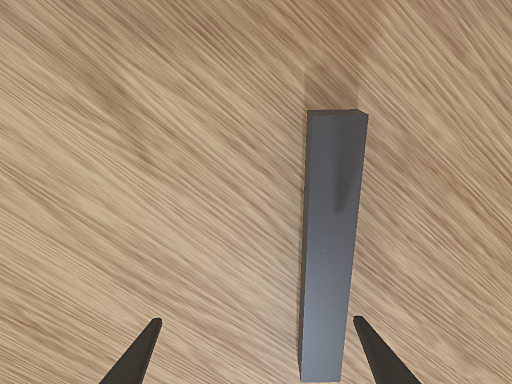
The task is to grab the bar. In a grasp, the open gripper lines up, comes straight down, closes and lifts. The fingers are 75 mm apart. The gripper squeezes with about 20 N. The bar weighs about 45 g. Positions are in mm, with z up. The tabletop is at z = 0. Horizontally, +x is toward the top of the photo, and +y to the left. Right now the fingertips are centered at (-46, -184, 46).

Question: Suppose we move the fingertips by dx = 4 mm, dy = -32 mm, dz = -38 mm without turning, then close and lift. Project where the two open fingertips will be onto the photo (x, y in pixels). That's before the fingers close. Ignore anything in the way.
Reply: (245, 259) and (397, 257)

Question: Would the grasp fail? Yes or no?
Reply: No

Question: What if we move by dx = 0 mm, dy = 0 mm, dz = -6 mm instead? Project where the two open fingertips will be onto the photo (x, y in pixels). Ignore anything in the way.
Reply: (166, 310) and (348, 308)

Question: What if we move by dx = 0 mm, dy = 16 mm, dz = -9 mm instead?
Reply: (129, 306) and (309, 304)

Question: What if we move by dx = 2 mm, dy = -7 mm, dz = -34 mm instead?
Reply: (193, 267) and (348, 265)

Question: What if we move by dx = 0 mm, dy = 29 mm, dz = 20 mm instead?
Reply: (61, 365) and (284, 362)
